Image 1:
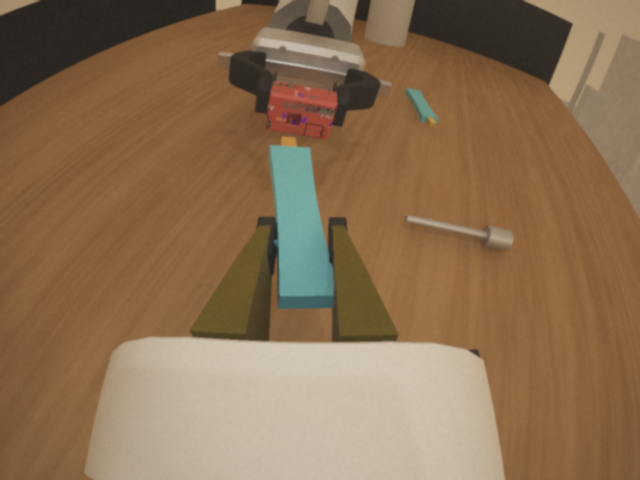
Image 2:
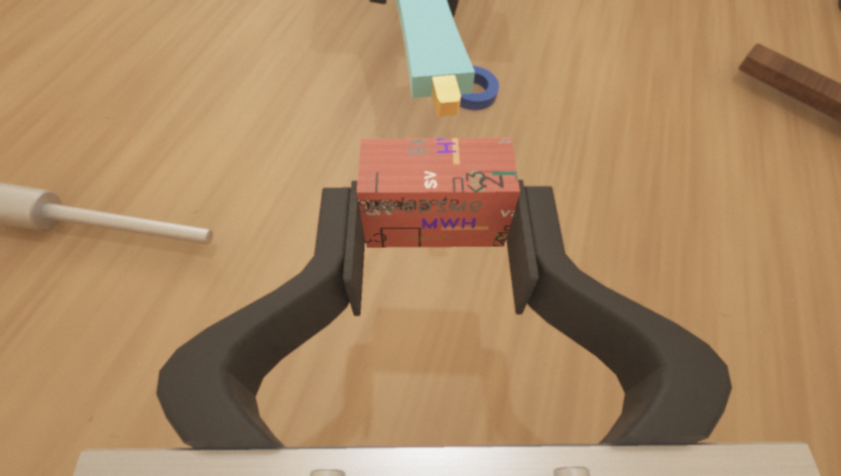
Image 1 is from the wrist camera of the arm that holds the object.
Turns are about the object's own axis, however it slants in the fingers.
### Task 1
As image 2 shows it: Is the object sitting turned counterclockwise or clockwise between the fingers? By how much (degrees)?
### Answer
Counterclockwise, 10 deg
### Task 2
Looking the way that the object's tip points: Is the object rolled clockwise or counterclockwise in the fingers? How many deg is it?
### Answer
Clockwise, 10 deg
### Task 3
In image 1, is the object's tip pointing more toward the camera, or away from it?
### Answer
Away
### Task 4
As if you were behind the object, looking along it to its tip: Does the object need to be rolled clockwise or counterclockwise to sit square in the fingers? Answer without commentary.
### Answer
Counterclockwise
